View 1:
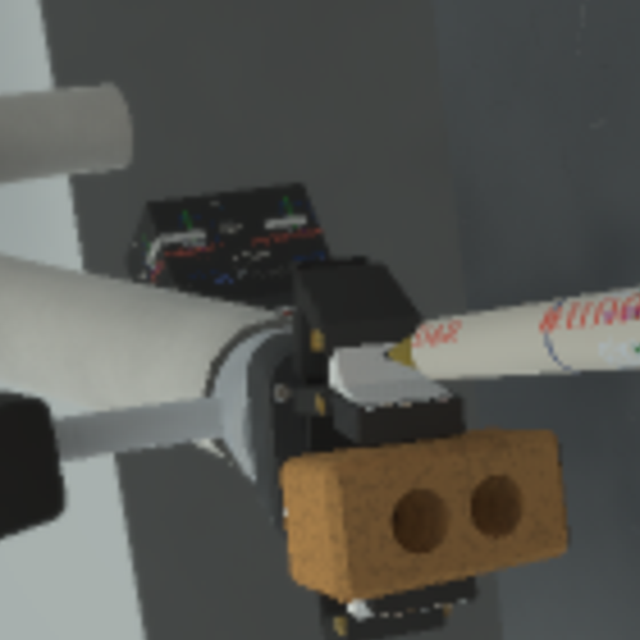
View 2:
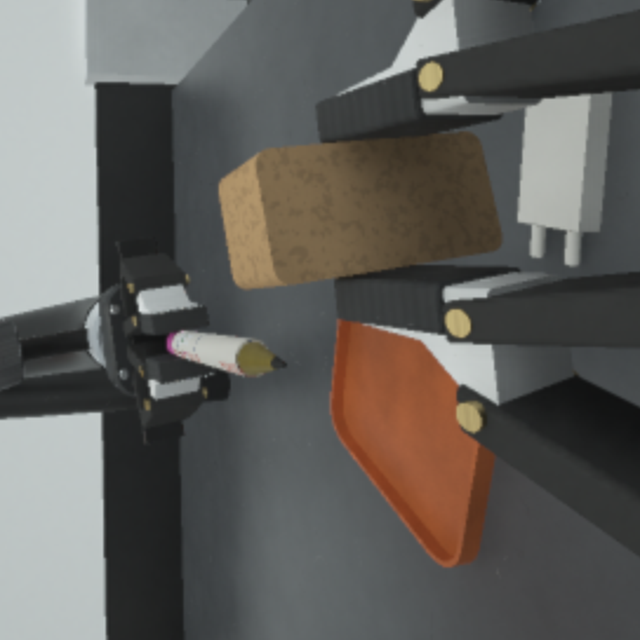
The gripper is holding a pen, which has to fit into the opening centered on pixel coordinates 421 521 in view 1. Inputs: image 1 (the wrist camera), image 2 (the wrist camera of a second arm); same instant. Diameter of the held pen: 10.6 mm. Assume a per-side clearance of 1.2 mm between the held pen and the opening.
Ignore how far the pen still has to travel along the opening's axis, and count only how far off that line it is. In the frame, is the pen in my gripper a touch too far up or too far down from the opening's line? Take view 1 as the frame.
up
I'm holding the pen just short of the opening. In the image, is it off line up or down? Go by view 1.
up
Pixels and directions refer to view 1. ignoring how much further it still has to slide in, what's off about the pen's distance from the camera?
it's too close
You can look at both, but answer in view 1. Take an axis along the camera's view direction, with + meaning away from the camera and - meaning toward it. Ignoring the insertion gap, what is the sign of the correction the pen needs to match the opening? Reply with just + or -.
+
